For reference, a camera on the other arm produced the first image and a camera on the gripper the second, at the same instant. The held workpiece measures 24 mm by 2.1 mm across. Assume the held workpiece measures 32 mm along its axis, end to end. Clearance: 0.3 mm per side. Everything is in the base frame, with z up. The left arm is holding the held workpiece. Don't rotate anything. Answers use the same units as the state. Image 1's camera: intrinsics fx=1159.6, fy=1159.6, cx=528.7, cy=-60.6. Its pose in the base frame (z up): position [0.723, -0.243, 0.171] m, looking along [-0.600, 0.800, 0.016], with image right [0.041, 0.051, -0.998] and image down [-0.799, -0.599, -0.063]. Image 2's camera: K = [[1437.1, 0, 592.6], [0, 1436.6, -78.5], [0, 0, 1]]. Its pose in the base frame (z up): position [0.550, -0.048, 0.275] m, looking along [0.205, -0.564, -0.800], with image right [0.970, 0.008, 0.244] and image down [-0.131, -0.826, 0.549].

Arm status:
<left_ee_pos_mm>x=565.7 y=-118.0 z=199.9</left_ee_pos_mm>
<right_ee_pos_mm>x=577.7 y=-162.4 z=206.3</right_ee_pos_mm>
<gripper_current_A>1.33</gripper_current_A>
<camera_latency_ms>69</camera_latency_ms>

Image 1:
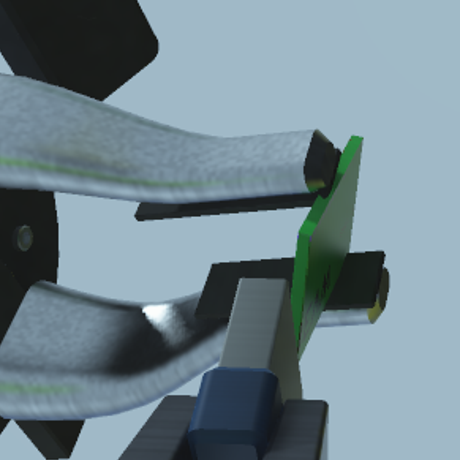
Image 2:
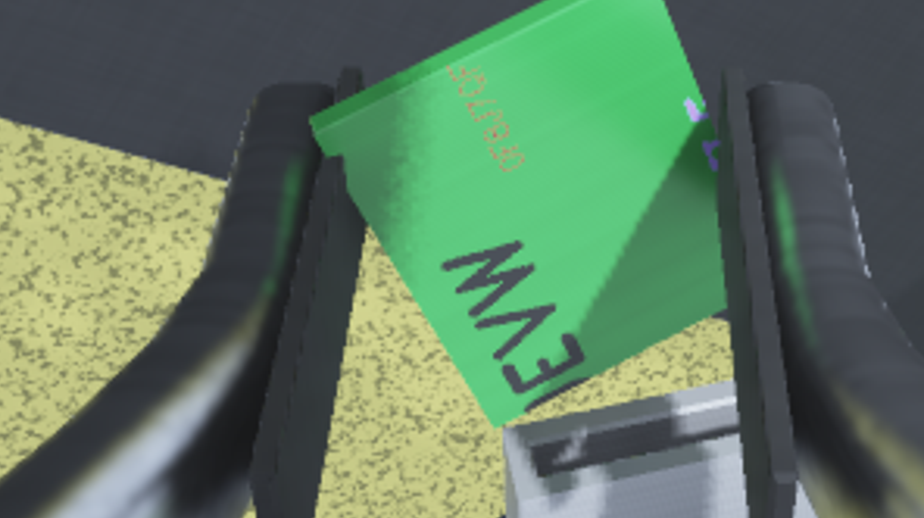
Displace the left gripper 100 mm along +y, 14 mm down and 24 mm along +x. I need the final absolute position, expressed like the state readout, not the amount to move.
x=589.7 y=-18.0 z=185.9
